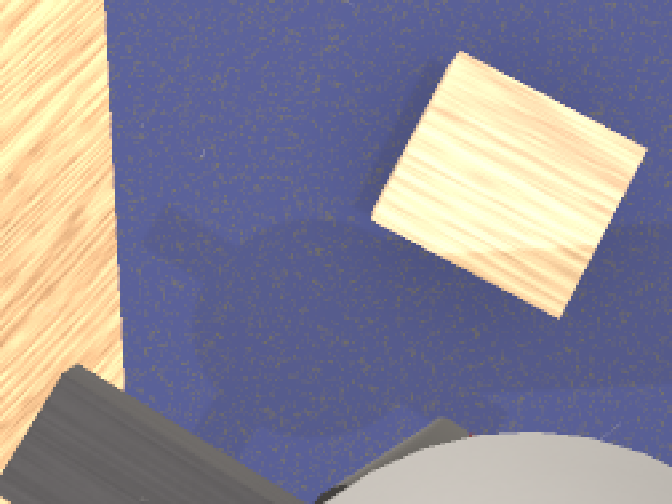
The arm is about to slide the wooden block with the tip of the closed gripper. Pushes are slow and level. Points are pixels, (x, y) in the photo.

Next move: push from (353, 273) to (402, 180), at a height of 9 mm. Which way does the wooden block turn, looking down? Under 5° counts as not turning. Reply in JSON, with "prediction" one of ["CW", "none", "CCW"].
{"prediction": "CW"}
